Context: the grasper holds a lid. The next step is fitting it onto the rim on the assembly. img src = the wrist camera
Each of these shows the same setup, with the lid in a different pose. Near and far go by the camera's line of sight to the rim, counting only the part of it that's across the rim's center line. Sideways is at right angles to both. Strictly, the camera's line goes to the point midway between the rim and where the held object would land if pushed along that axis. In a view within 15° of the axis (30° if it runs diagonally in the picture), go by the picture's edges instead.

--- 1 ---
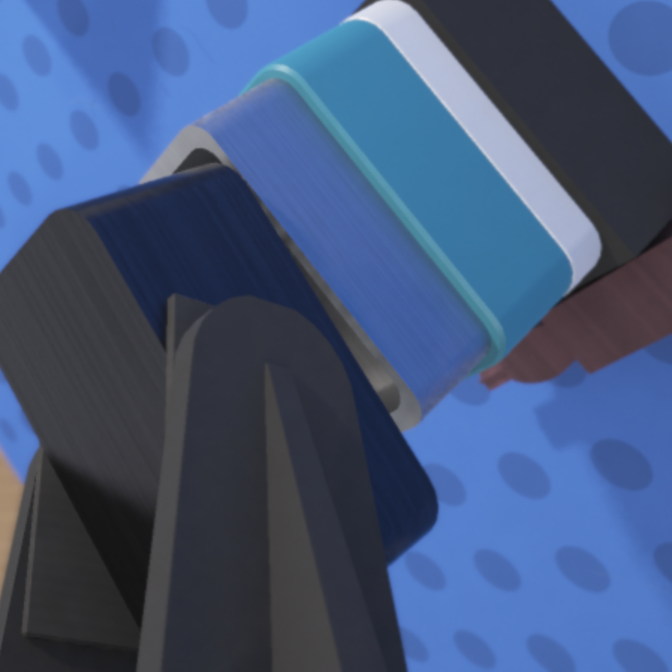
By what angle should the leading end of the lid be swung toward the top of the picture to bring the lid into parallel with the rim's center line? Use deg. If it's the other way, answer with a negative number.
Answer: +8

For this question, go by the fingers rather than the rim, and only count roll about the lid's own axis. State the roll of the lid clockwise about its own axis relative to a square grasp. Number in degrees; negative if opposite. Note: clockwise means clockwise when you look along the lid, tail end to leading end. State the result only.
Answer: 0

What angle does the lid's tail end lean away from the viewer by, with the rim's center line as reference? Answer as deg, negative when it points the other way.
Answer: -9

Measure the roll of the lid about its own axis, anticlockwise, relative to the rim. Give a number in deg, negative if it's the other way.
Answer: 0

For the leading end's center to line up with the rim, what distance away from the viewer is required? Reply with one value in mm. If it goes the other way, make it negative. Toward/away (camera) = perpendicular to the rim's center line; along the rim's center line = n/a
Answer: +1

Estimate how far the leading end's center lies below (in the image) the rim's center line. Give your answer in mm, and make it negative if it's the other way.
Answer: +8
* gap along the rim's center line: 8 mm

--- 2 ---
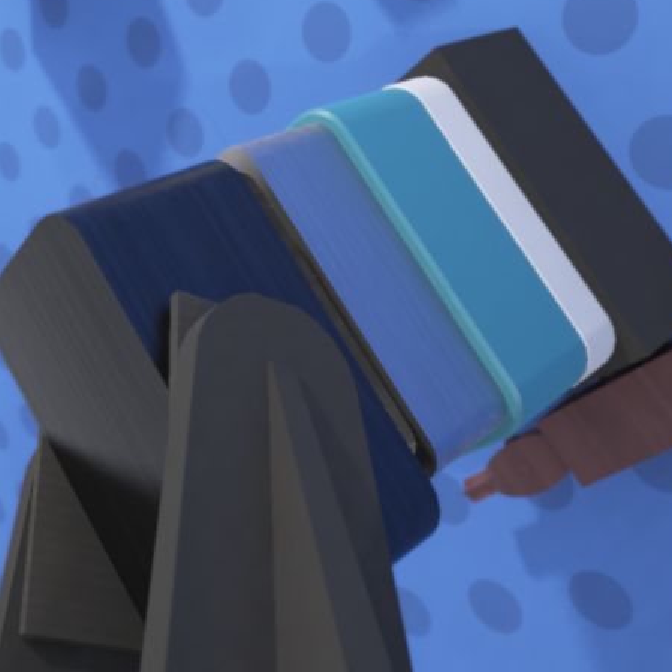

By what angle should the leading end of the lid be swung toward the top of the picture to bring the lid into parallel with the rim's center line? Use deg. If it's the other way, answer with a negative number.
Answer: 0

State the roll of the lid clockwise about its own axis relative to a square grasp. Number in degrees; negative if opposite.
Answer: 0

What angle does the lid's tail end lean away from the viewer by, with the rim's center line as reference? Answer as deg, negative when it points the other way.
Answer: +4

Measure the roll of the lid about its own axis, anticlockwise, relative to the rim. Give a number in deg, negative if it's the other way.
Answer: 0

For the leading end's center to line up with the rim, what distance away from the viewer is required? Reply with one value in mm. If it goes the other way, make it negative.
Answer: 0

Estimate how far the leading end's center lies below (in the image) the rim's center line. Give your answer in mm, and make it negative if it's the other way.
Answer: +3
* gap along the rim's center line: 4 mm

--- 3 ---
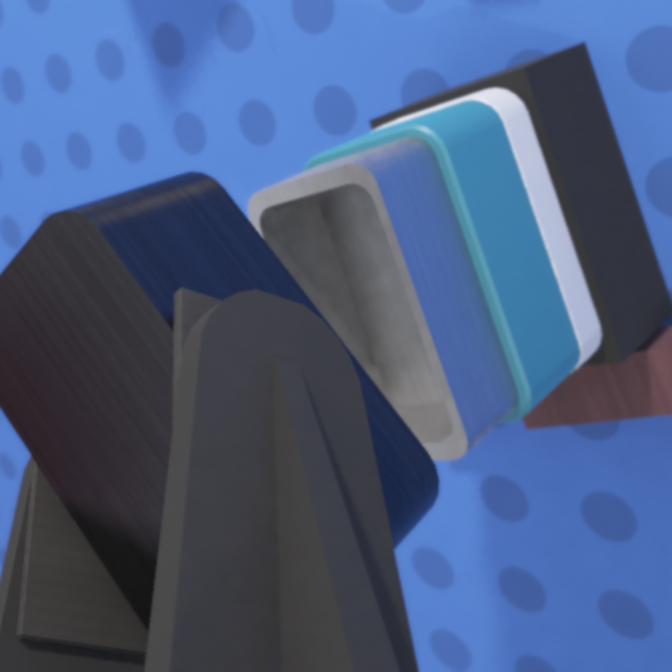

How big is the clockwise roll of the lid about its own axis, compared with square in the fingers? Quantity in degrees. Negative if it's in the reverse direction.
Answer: -4

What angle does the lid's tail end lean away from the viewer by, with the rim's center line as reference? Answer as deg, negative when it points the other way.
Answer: -9

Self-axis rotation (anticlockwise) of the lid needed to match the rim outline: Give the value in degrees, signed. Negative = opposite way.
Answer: -23

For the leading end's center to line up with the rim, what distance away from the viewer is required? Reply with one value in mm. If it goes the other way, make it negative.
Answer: +8

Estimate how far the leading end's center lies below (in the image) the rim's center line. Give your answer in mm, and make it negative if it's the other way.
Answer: -1
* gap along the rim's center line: 32 mm
